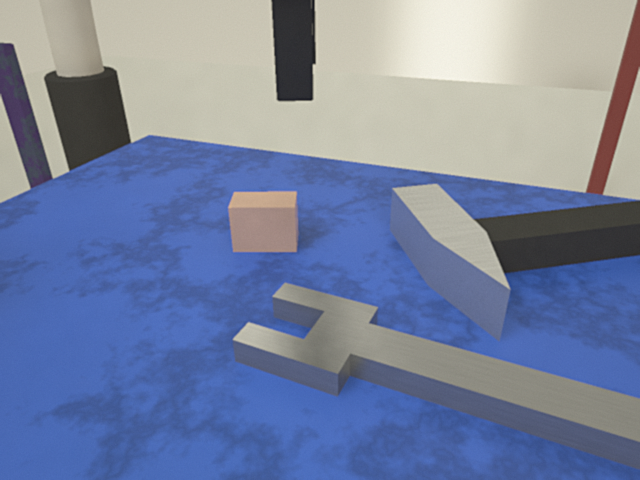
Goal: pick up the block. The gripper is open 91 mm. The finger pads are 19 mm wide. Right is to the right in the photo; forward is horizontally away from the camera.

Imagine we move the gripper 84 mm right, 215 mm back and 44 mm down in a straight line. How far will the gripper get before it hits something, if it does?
All the way
